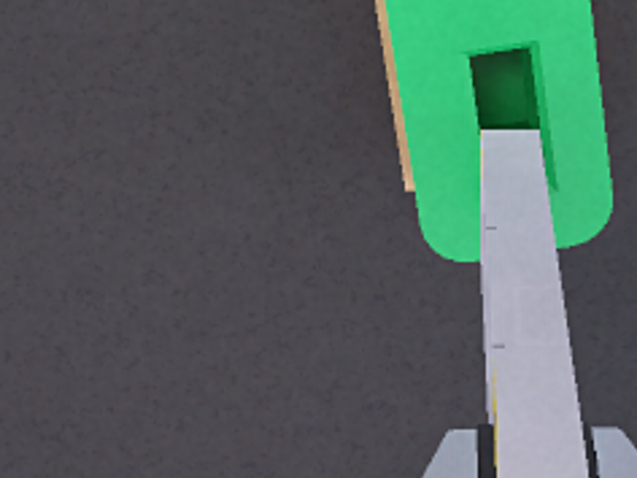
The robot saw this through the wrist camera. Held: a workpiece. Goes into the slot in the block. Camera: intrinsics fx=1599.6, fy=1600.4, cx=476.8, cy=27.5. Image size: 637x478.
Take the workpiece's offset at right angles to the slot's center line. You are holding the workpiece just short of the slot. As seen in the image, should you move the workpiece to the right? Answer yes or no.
Yes
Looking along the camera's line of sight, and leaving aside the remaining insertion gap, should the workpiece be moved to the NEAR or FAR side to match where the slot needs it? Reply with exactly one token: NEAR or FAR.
NEAR
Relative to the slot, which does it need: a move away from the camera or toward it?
toward
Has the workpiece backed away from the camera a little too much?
Yes
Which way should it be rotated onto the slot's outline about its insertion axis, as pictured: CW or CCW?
CCW
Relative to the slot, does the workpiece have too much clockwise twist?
Yes.
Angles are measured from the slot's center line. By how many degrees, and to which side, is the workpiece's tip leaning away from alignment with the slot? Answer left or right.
4 degrees, right
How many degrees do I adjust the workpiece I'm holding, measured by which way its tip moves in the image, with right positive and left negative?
-4°
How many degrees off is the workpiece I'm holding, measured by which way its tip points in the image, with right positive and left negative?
4°
